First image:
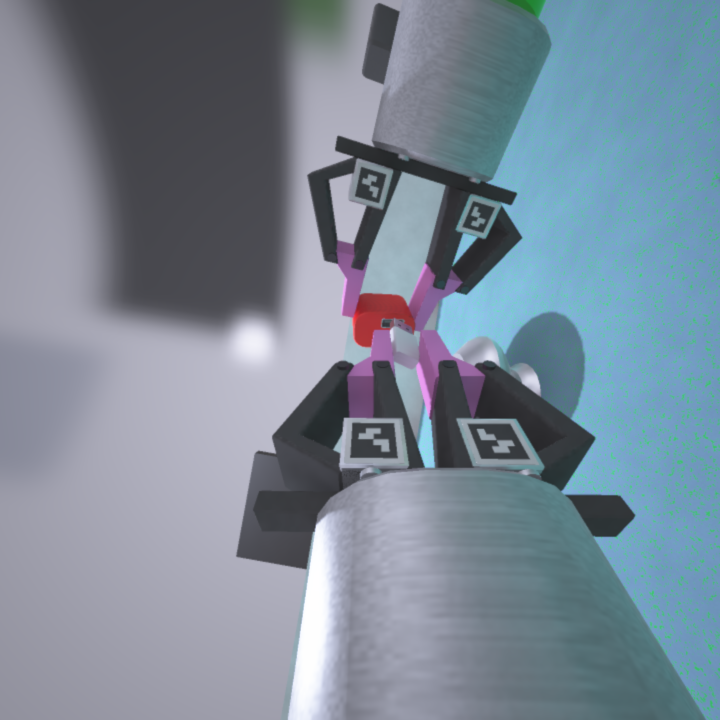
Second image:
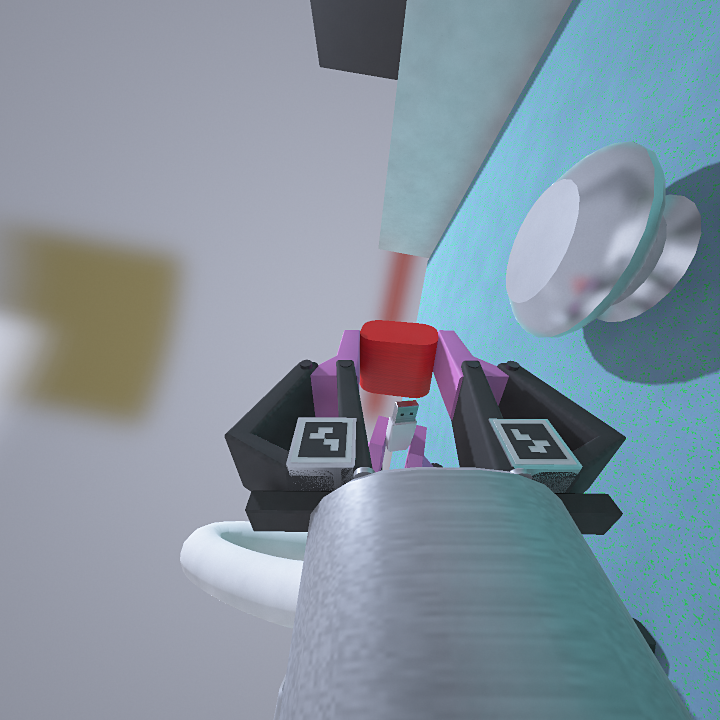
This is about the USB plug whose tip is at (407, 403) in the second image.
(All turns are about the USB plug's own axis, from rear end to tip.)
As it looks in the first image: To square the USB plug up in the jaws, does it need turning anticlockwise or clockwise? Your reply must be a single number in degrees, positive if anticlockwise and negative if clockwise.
29
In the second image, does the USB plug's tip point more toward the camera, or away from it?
toward
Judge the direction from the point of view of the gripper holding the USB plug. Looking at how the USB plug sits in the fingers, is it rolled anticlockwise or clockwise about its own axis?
clockwise
